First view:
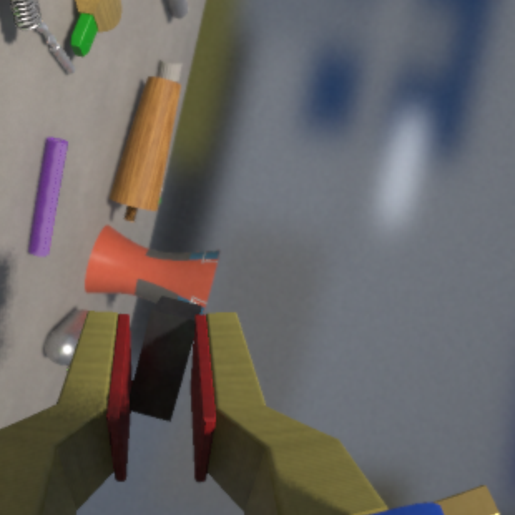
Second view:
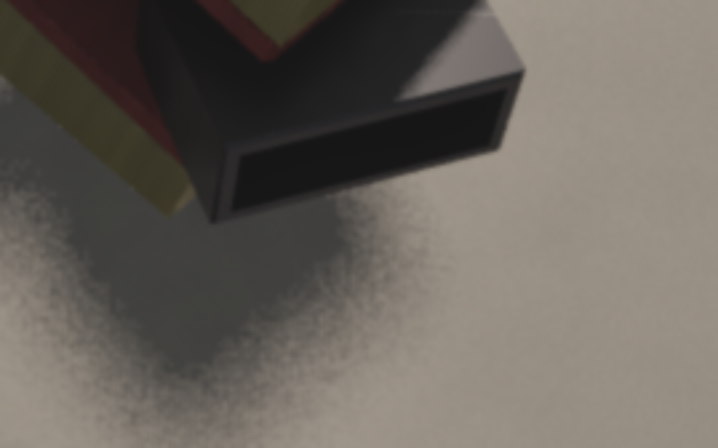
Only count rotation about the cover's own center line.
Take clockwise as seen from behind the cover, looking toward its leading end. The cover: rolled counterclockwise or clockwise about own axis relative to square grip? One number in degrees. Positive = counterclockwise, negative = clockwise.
-13

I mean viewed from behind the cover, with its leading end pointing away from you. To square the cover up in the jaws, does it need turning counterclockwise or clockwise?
Counterclockwise

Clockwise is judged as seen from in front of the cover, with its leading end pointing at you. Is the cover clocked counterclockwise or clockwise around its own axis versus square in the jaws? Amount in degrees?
Counterclockwise, 13 deg

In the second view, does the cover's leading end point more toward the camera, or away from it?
Toward

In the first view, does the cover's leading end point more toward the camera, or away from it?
Away

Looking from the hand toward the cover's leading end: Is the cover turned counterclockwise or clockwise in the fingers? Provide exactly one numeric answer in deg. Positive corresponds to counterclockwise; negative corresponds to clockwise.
-13
